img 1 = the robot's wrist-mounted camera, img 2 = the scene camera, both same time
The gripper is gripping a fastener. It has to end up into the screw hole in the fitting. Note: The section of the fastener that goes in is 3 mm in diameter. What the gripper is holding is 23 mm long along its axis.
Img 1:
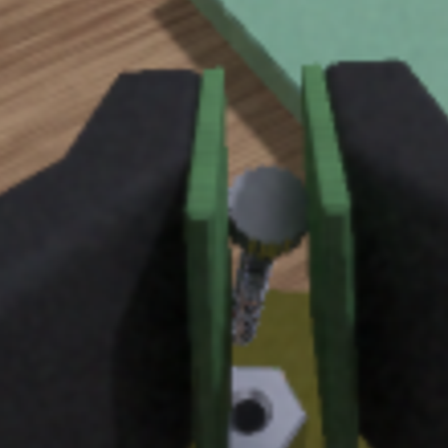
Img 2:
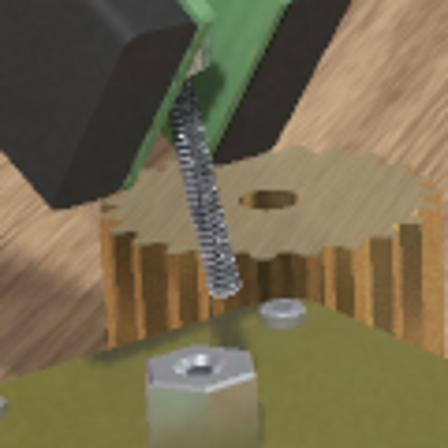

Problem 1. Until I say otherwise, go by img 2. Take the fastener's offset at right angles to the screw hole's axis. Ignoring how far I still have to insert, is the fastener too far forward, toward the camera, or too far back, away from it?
It's too far forward.
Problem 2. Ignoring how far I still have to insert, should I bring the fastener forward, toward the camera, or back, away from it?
I should bring it back.
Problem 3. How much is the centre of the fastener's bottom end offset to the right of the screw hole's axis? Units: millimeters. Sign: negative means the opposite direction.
+2.7
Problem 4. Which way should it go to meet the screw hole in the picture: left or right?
Left
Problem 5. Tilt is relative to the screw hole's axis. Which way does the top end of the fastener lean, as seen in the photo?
Left
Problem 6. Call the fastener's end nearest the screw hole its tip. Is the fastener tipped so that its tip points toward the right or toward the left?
Its tip points toward the right.
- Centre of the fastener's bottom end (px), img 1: (240, 330)
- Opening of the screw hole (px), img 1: (248, 411)
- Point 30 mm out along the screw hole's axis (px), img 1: (248, 210)
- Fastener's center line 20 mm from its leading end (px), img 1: (265, 223)
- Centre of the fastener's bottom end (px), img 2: (225, 291)
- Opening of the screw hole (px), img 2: (199, 365)
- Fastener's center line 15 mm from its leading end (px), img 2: (187, 131)
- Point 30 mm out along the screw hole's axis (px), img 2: (180, 43)
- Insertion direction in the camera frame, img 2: [0.03, 0.91, 0.41]
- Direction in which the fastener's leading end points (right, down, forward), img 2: [0.20, 0.91, 0.37]
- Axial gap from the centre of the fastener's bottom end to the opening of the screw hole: 7.8 mm
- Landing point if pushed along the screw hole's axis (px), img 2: (230, 373)
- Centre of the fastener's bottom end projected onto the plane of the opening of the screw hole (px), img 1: (240, 378)
